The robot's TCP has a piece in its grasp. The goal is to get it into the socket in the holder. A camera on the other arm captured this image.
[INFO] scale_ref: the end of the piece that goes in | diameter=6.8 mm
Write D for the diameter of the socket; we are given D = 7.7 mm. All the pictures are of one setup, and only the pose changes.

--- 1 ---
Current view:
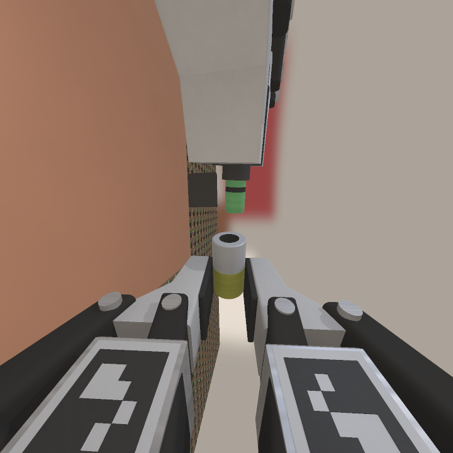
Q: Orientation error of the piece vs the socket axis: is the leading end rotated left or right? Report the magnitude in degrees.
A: left, 1°
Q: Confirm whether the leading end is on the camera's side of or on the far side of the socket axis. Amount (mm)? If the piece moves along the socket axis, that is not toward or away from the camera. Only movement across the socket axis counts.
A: camera's side, 0.2 mm
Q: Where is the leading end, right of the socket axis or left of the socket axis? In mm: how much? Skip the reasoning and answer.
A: right, 1.8 mm
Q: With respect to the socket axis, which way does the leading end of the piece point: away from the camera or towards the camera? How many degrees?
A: towards, 2°
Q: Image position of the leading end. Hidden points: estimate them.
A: (234, 211)

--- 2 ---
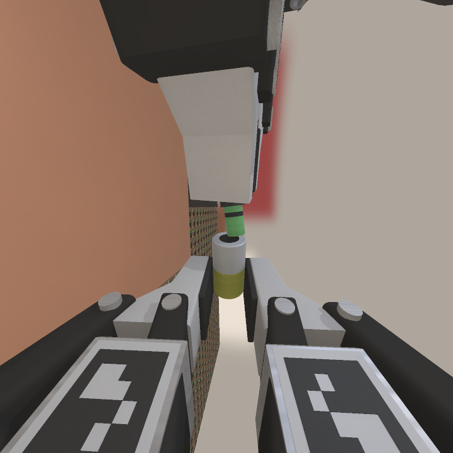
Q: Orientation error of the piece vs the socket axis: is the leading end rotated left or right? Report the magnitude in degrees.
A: right, 8°
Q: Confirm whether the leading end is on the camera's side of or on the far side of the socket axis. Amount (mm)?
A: camera's side, 0.4 mm
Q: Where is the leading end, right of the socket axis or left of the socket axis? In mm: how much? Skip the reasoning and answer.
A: right, 2.6 mm
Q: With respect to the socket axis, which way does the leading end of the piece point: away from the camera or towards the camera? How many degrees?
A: towards, 14°
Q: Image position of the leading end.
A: (236, 234)

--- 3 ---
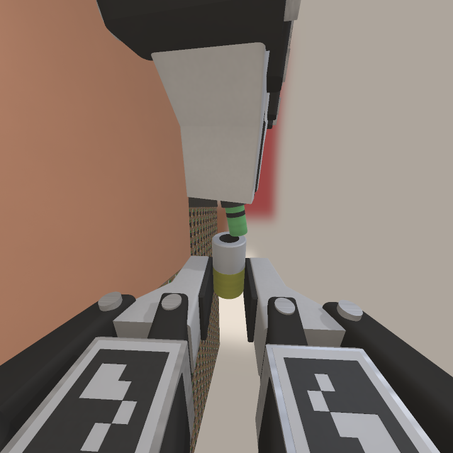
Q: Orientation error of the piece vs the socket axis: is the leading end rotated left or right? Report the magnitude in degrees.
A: right, 10°
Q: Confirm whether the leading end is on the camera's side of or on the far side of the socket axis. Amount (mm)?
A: camera's side, 0.5 mm
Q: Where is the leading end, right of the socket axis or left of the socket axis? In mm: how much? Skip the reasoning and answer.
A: right, 3.5 mm
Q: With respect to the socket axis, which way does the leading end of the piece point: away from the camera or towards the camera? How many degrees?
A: towards, 3°
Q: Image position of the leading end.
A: (238, 233)
